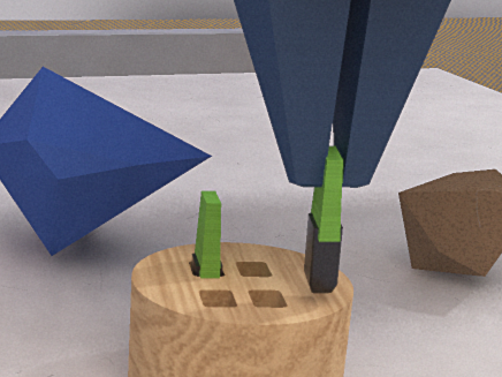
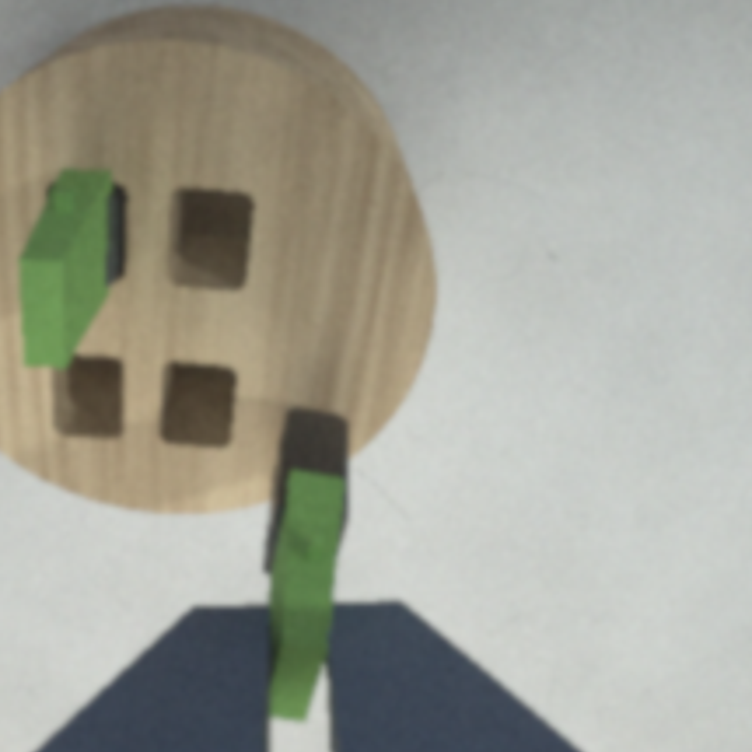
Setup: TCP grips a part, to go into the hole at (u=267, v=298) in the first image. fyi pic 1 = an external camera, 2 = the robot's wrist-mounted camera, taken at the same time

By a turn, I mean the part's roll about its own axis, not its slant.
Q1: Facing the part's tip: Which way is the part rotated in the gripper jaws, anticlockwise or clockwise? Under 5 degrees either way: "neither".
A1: anticlockwise
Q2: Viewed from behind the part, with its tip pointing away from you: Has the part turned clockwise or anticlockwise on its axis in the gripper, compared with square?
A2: clockwise
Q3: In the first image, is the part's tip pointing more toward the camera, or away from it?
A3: away
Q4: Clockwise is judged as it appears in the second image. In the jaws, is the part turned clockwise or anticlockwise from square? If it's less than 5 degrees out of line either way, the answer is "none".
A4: clockwise
